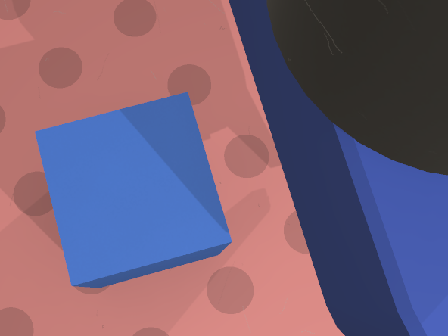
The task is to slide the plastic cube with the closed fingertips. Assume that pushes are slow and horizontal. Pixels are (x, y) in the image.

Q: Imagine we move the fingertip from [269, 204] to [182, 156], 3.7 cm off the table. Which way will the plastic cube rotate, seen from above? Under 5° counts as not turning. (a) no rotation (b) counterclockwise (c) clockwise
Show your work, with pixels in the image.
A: In the image, it goes mostly left.
The center of mass is at [138, 201]. Projected to the push's height, it's at [136, 196].
The push's line passes above the center of mass.
Pushing left, above the center of mass, turns it counterclockwise.
Answer: b
